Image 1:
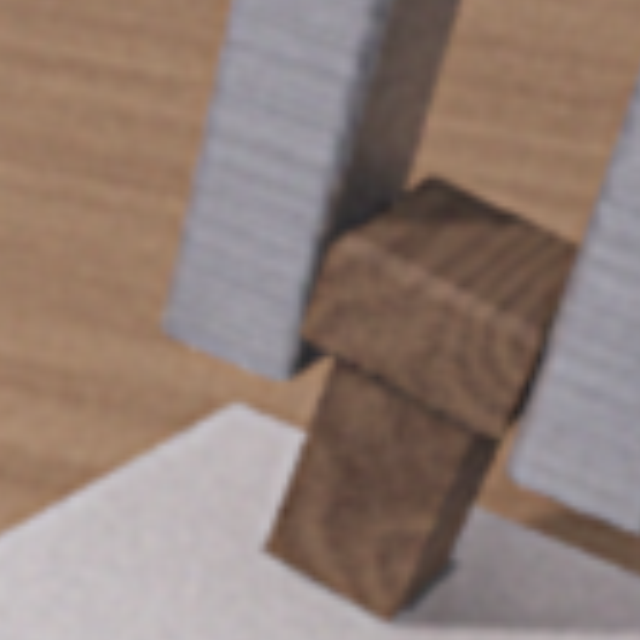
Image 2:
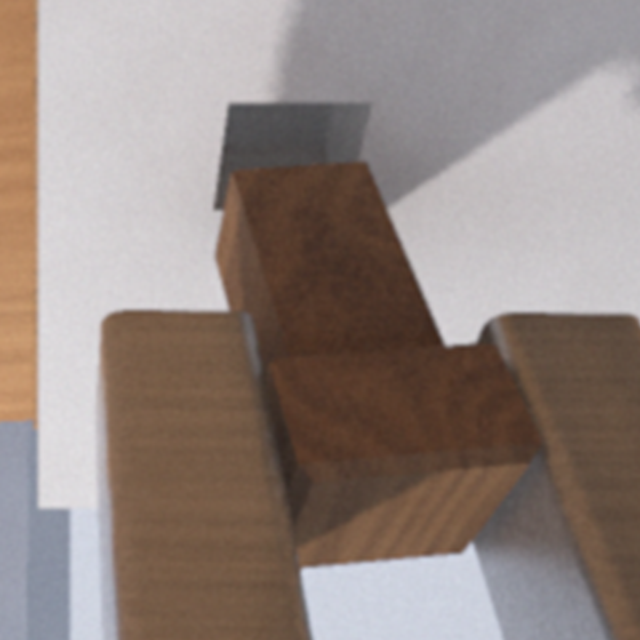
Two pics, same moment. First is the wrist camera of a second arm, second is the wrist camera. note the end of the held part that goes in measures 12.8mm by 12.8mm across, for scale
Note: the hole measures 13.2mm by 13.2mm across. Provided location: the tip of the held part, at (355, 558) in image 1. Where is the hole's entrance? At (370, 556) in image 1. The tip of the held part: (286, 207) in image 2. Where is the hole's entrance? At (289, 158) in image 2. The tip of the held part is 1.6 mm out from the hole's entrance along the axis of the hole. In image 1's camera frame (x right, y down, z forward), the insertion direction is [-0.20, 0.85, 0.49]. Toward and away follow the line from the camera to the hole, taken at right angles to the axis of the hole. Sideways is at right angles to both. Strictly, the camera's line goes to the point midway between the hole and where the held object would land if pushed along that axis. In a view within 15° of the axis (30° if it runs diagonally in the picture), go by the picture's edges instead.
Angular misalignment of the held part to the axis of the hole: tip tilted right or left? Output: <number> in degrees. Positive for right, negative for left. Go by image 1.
-4
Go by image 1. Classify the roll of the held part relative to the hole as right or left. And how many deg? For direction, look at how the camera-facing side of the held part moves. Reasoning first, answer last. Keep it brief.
Across its tip, its midline runs from (294, 523) to (418, 594)
Matched to the hole, that would run from (294, 523) to (418, 594)
So it's rolled about 0°
Answer: 0°
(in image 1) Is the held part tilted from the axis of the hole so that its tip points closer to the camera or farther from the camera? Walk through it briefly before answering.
If it were straight, the held part would be seen about 65° from end-on
It's seen about 55° from end-on
Its back end leans 65 - 55 = 10° closer to the camera, so its tip points farther from the camera
Answer: Farther
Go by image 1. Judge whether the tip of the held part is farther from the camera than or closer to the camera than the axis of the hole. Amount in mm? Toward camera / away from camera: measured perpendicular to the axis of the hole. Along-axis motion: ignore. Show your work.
Image 1: tip at (355, 558), hole at (370, 556)
Image 2: tip at (286, 207), hole at (289, 158)
Let g be the gap along the axis, d the offset away from image 1's camera, and s the offset to the right in image 1
s ≈ -1.2 mm
In image 1 it looks -0.5 mm out along the axis: 0.9 g + 0.43 d = -0.5
In image 2 it looks 4.5 mm out along the axis: 0.65 g - 0.76 d + 0.07 s = 4.5
Solving: g = 1.7 mm, d = -4.6 mm
Answer: Closer, 4.6 mm
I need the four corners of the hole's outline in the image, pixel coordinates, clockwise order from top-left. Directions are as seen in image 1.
(275, 550), (334, 506), (462, 563), (409, 611)
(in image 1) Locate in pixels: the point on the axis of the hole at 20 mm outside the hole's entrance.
(436, 355)
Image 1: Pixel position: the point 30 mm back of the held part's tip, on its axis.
(476, 266)
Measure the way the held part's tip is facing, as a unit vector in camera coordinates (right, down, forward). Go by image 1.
[-0.22, 0.75, 0.63]
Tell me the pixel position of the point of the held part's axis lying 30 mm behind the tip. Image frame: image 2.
(386, 499)
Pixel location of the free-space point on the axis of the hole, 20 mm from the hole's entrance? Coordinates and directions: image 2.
(333, 314)
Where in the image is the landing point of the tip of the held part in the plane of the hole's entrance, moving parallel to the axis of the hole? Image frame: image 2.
(283, 196)
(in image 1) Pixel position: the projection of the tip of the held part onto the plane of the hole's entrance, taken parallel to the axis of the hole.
(350, 574)
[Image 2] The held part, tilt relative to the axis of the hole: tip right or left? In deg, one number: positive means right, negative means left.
-3
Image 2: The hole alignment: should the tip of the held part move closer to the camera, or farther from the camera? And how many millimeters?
Closer, 4.6 mm
